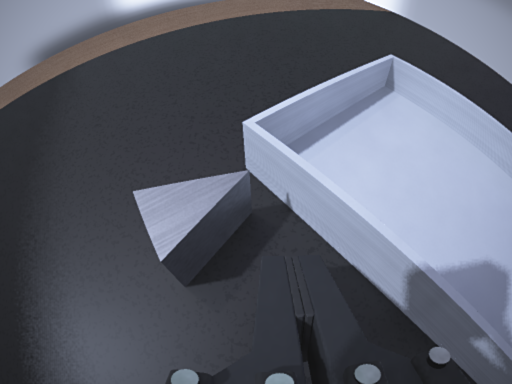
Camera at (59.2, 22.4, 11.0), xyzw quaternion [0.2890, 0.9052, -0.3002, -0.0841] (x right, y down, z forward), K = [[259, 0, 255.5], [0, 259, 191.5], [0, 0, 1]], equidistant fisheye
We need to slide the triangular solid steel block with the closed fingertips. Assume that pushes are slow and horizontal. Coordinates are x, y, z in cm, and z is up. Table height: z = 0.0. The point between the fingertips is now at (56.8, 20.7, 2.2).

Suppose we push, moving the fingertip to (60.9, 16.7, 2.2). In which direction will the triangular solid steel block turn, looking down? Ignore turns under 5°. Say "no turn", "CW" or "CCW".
CW
